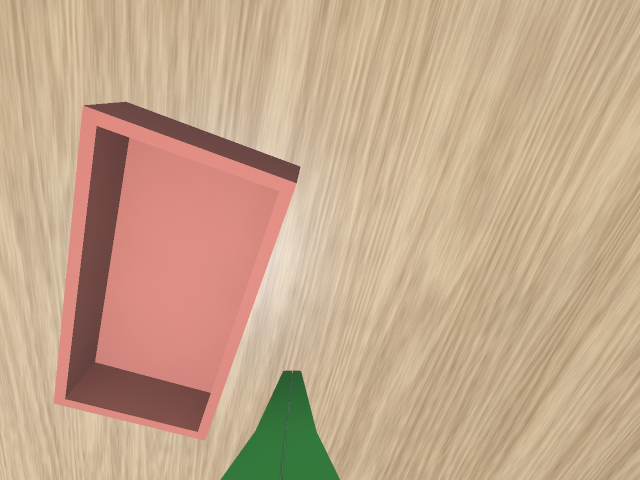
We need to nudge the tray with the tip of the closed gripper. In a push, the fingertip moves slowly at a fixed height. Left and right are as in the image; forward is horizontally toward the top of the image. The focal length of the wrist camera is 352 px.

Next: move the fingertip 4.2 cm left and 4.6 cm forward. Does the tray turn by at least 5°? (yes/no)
no

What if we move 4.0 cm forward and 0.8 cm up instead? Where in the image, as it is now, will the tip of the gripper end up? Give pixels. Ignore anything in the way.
[287, 306]

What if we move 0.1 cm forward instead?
[293, 372]

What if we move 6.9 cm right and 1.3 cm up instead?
[465, 399]

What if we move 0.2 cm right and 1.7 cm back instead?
[299, 403]
